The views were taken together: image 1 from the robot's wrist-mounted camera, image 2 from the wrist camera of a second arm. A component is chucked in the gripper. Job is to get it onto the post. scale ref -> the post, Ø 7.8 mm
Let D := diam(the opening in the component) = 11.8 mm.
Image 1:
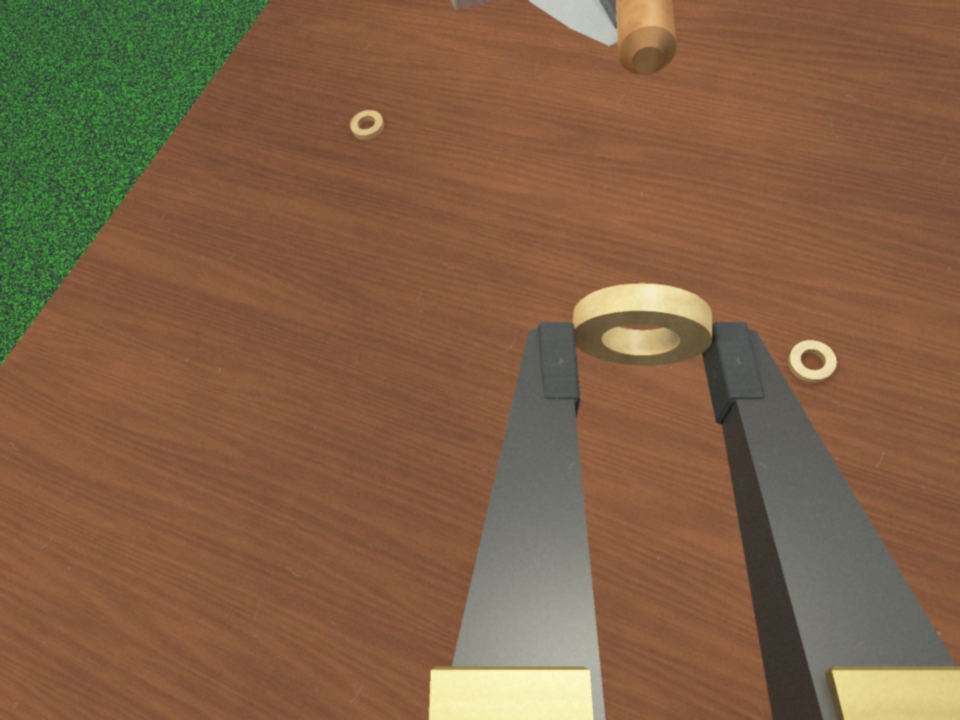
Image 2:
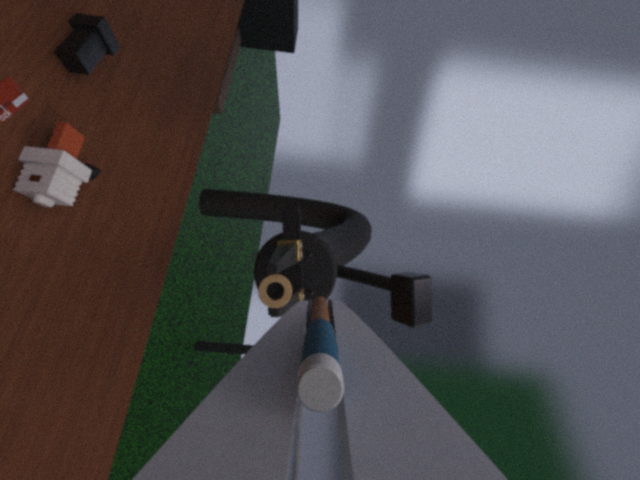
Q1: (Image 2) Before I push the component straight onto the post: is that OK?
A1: No. Tilt the component's back end 7.1° right and 3.0° up in the image, pivoting on its leading end. Move the component 28.2 mm right and 2.7 mm down in the image. Then guide it straight on.
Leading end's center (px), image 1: (641, 314)
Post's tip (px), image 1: (647, 60)
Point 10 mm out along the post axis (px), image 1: (651, 112)
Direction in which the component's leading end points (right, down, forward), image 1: [0.11, -0.93, 0.35]
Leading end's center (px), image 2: (275, 291)
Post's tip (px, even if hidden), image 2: (319, 303)
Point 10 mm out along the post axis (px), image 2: (319, 299)
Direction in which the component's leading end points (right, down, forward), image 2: [0.12, -0.08, -0.99]
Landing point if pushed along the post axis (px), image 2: (268, 298)
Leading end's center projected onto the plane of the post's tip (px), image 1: (635, 200)
